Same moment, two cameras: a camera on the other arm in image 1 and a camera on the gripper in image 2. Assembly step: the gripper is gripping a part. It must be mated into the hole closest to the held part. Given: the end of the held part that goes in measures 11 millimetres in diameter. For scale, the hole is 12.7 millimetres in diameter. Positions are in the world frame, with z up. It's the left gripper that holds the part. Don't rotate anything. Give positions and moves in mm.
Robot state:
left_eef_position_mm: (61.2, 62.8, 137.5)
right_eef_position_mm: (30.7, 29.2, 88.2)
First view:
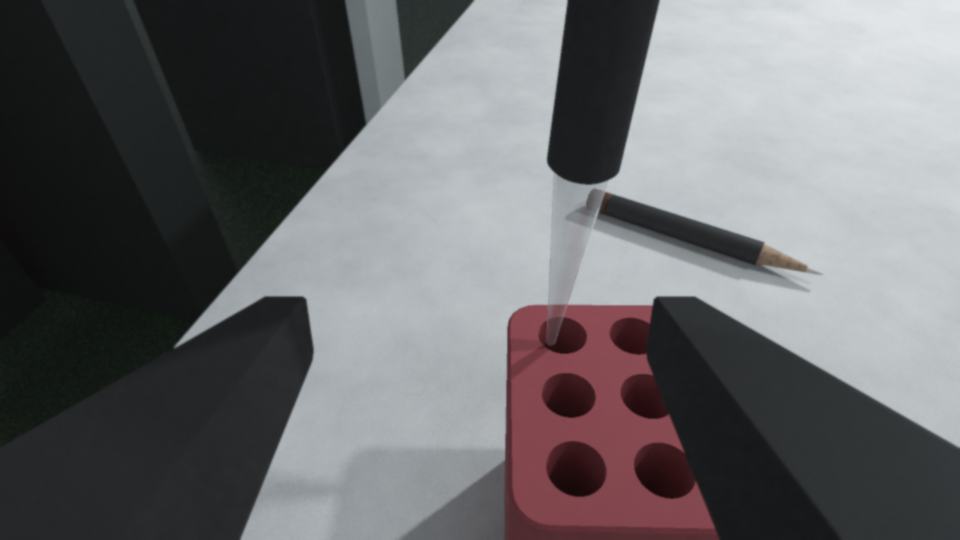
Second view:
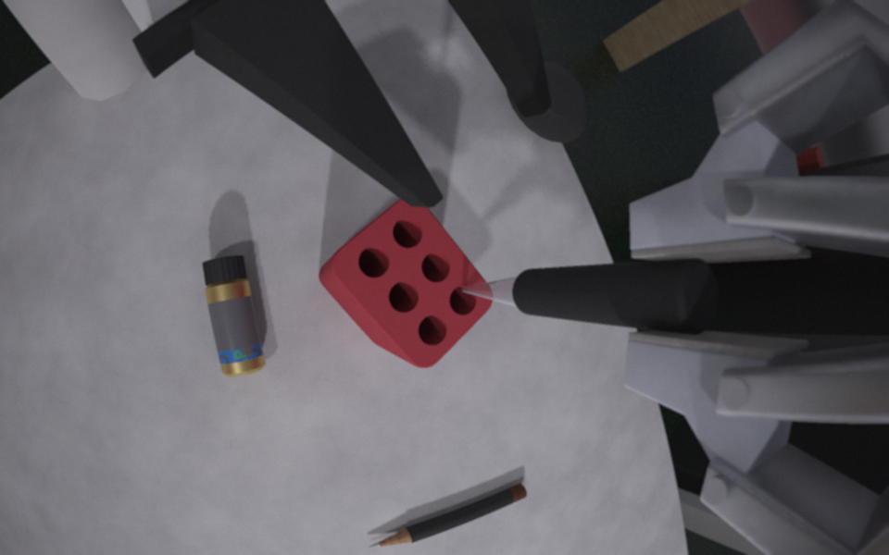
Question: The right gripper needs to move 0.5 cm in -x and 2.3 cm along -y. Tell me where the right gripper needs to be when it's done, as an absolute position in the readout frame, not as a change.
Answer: (25.7, 6.2, 88.2)
